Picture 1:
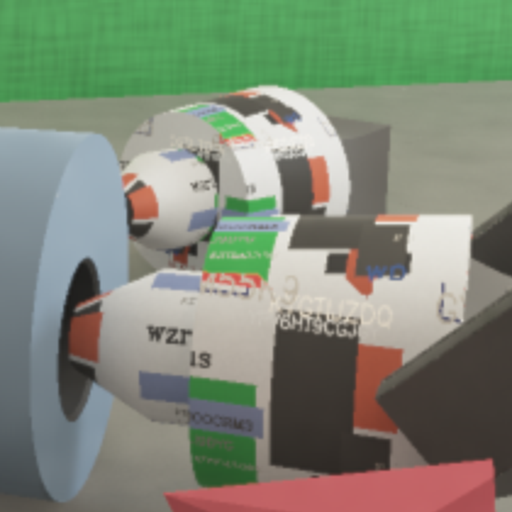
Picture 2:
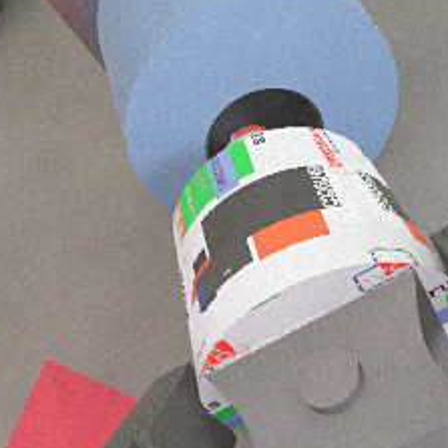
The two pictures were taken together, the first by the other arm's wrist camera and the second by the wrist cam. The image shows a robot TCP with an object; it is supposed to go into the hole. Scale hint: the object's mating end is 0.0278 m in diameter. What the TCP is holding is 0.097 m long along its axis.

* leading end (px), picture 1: (78, 336)
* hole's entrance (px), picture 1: (80, 339)
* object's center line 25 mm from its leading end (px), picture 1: (211, 350)
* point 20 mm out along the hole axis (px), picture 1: (185, 350)
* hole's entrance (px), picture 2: (265, 142)
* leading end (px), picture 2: (250, 145)
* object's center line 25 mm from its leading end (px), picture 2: (277, 213)
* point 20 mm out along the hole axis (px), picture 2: (288, 194)
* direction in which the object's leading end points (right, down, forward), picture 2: [-0.31, -0.77, 0.56]
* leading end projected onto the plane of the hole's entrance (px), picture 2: (250, 144)
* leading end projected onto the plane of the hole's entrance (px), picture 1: (75, 335)
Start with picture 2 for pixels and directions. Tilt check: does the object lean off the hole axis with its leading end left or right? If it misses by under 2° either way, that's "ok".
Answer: ok
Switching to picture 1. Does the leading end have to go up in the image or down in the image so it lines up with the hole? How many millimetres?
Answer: 0.5 mm down
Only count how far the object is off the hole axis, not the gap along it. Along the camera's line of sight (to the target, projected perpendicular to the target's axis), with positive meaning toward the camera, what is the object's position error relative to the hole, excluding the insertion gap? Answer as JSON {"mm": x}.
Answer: {"mm": 4.1}
